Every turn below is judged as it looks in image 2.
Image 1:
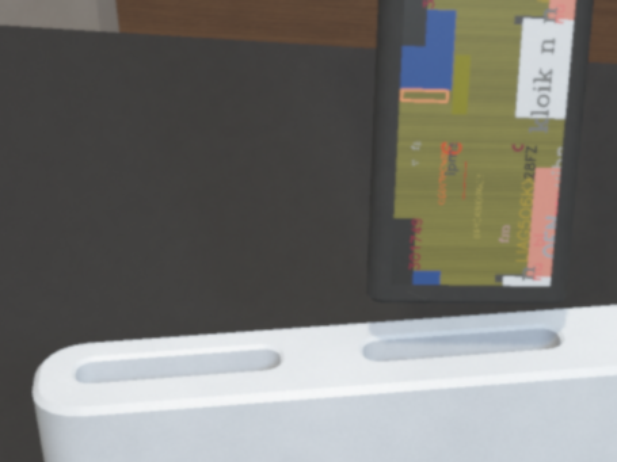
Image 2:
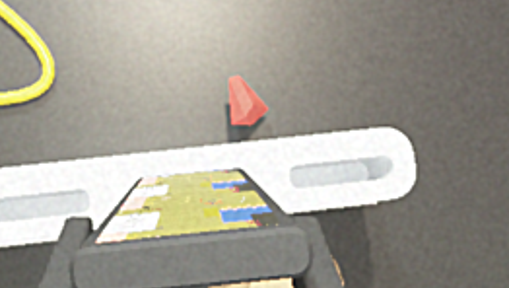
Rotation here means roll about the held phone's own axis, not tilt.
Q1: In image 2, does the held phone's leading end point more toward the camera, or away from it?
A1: away
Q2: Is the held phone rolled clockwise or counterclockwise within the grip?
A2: counterclockwise
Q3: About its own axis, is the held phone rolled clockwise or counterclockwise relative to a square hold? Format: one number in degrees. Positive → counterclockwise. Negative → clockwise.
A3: 6
